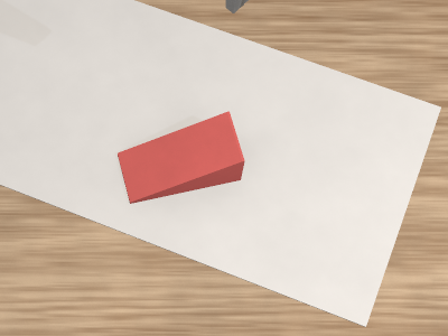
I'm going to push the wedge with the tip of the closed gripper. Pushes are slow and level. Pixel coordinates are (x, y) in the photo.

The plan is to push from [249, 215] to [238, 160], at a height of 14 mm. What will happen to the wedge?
It slides, and turns counterclockwise by about 15° (seen from above).
